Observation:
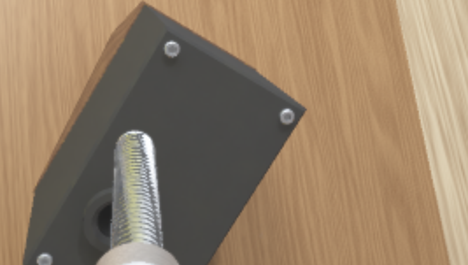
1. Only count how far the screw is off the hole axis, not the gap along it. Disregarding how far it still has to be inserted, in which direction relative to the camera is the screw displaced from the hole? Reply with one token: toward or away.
toward
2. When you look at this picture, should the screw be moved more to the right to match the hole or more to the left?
left
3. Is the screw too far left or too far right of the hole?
right
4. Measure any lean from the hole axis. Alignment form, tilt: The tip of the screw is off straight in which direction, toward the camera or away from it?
The tip is off straight by 5° toward the camera.
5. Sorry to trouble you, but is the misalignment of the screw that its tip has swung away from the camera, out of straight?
No
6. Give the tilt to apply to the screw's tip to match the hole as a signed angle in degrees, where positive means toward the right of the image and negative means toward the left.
-5°
